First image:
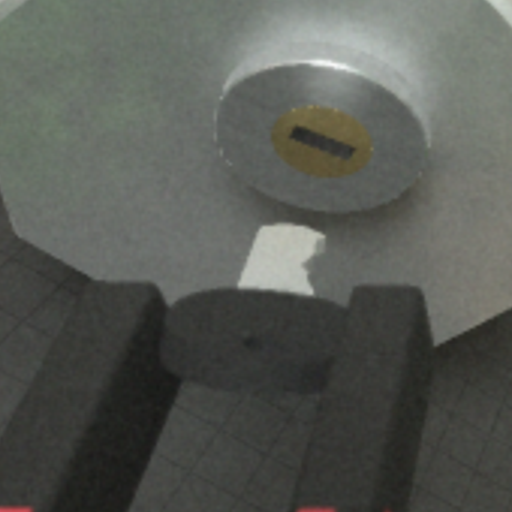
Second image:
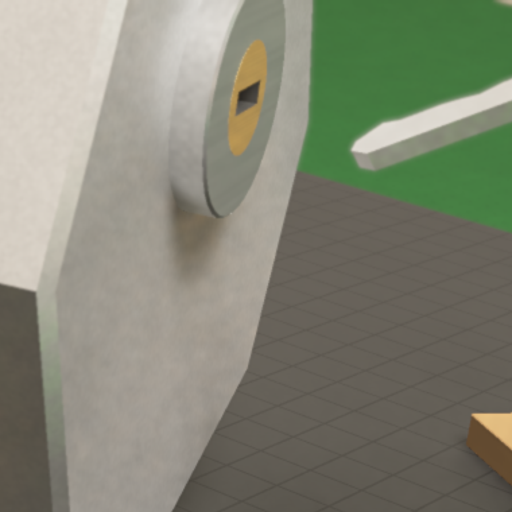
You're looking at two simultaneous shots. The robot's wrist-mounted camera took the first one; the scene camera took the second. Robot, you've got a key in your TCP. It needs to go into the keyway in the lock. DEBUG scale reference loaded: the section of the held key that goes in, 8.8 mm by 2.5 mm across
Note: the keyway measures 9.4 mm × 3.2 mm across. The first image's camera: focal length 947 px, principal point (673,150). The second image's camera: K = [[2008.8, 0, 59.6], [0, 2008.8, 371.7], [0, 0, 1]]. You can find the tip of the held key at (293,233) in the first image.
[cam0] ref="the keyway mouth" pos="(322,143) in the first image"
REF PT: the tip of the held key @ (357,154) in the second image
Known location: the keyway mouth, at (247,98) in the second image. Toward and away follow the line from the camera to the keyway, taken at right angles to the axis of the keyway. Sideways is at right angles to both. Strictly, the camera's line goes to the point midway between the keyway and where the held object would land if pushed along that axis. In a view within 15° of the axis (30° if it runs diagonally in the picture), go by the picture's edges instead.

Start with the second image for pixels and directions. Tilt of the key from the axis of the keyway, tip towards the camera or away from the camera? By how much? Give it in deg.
away, 14°
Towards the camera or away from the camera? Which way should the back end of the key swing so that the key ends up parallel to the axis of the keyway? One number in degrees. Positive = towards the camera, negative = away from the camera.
-14
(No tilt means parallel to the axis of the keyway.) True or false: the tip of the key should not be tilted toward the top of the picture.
False
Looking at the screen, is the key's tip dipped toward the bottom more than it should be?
Yes
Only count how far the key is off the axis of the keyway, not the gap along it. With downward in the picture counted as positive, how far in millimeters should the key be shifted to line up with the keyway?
-4.3 mm
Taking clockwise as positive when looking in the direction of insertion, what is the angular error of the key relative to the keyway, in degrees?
-15°
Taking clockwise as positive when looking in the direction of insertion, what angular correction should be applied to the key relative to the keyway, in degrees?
15°
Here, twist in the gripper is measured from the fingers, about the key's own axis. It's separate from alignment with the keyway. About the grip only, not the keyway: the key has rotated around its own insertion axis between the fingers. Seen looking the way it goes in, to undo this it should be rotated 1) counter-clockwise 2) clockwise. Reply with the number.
1
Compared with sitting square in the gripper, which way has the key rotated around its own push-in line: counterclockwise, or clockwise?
It has rotated clockwise, by 12 degrees.
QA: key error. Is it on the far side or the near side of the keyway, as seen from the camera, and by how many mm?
Far side, 1.3 mm
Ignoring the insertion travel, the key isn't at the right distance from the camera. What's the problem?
It's too far from the camera.
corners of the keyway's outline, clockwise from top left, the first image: (295,124), (356,148), (348,161), (288,138)
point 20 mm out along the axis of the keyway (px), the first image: (295,240)
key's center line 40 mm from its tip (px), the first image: (265,345)
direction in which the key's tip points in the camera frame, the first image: [-0.30, -0.21, 0.93]
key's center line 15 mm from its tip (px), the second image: (467,114)
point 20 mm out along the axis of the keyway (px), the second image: (402,127)
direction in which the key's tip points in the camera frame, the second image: [-0.80, 0.27, 0.54]
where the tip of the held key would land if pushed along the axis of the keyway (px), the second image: (243,132)
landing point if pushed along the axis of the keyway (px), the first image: (313,162)
